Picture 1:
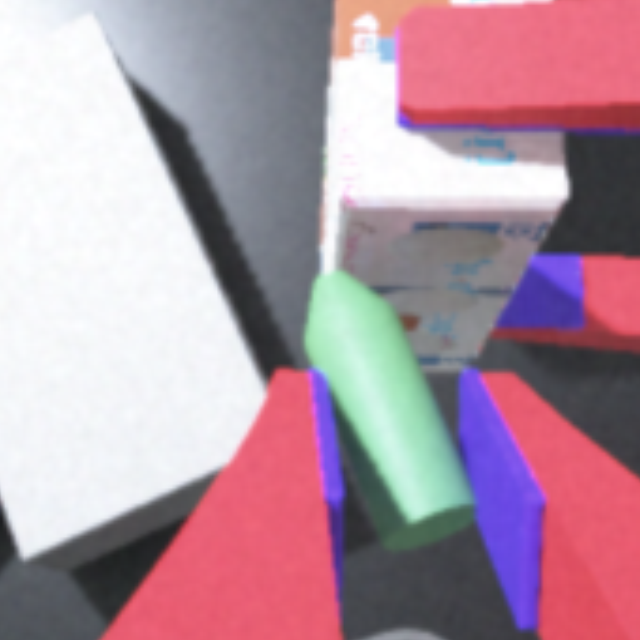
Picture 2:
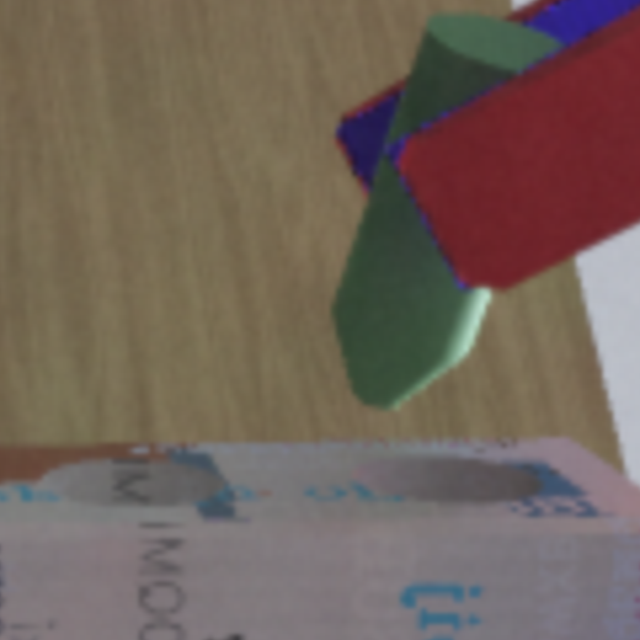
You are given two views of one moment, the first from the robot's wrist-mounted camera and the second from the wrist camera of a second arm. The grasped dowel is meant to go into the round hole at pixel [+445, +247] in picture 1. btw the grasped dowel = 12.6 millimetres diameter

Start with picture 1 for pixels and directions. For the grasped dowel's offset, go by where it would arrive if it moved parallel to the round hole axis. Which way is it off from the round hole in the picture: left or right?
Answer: Left

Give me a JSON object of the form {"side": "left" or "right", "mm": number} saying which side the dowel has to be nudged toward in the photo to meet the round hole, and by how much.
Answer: {"side": "right", "mm": 15}

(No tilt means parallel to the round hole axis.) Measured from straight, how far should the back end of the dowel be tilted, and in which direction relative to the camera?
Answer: 10°, away from the camera

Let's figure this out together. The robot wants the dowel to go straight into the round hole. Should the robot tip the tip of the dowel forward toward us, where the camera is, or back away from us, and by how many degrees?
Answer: Forward toward us, 10 degrees.

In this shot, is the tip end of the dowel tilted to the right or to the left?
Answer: It's tilted to the left.

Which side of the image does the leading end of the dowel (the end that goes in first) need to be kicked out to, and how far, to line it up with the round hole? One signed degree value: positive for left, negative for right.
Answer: -20°

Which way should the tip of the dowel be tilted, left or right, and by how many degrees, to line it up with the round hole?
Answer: Right, 20 degrees

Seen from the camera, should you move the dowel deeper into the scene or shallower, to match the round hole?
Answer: Shallower
